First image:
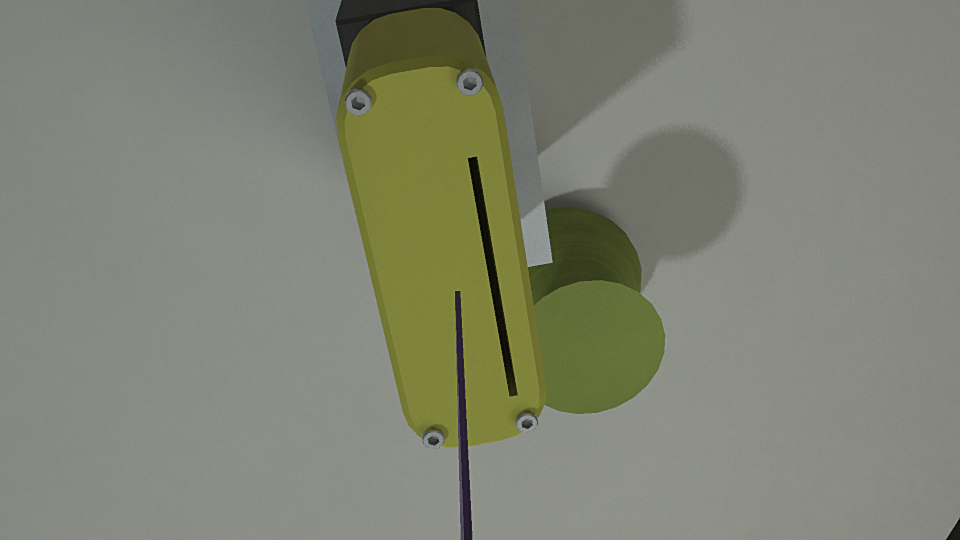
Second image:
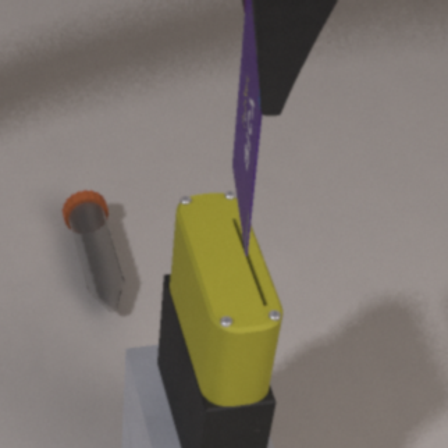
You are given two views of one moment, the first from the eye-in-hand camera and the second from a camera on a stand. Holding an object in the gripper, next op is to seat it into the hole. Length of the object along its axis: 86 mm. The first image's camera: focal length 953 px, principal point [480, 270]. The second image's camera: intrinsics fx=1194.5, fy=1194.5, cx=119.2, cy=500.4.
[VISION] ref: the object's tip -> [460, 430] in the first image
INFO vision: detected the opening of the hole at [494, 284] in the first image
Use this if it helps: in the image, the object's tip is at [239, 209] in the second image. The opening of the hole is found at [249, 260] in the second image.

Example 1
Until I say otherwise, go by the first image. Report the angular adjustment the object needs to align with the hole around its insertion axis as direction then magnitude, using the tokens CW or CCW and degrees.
CCW 9

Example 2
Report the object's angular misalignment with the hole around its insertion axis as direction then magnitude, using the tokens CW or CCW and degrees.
CW 9
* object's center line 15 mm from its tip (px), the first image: [462, 486]

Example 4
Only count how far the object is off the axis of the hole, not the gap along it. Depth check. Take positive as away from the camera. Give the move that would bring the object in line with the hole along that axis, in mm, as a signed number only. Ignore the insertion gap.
-8

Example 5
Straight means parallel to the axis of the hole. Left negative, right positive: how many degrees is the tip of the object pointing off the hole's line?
2°

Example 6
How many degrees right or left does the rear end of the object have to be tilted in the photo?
2° right.
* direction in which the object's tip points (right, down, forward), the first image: [-0.04, -0.44, 0.90]
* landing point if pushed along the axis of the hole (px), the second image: [230, 276]
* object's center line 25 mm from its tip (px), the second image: [244, 158]
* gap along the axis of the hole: 37 mm
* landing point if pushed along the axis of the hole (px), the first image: [450, 326]
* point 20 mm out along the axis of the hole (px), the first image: [504, 332]
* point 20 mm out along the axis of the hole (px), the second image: [254, 225]
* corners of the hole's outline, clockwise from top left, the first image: [468, 160], [477, 158], [517, 393], [509, 394]

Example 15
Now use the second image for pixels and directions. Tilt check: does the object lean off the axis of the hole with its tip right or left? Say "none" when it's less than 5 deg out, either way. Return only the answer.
none

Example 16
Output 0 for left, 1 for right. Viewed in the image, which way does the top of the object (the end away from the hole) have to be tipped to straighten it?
1
